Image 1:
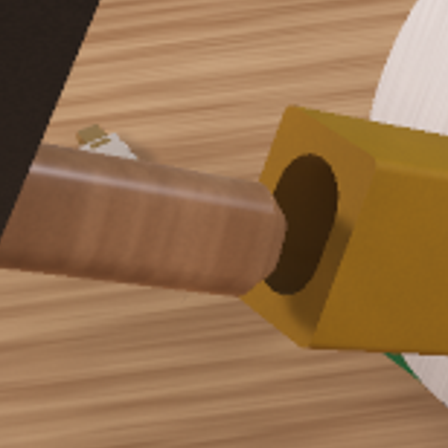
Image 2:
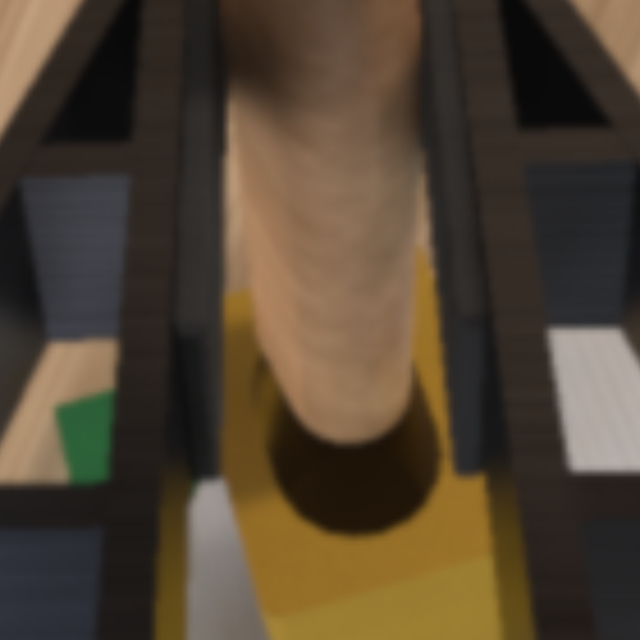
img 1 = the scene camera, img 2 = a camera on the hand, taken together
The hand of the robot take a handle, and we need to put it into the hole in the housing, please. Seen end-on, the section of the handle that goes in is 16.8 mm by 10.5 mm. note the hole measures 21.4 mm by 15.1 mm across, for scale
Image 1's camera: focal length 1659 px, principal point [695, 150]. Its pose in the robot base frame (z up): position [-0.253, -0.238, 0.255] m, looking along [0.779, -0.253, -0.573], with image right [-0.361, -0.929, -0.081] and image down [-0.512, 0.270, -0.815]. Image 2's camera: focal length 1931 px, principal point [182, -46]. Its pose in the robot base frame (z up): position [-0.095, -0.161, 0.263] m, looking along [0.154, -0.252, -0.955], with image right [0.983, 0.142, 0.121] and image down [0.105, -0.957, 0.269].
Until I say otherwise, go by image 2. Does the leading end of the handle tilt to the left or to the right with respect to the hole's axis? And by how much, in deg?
3 deg left

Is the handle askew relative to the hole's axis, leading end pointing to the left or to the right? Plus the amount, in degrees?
3 deg left

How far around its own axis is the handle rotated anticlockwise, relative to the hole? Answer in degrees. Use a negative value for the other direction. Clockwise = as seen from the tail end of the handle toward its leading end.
10

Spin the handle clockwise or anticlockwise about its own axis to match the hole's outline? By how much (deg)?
10 deg clockwise

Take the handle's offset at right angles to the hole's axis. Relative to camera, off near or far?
Far

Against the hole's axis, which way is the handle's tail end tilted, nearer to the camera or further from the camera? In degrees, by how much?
1 deg nearer
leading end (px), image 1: [269, 243]
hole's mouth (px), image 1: [297, 224]
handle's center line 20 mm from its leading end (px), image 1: [146, 224]
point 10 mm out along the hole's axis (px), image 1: [240, 217]
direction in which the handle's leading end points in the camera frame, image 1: [0.64, 0.17, 0.75]
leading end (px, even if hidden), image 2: [332, 370]
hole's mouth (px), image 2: [345, 420]
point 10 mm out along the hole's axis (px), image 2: [338, 375]
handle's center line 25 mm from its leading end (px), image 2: [327, 244]
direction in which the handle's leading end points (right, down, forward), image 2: [0.08, 0.57, 0.82]
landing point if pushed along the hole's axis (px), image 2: [335, 385]
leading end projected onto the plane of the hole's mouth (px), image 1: [288, 245]
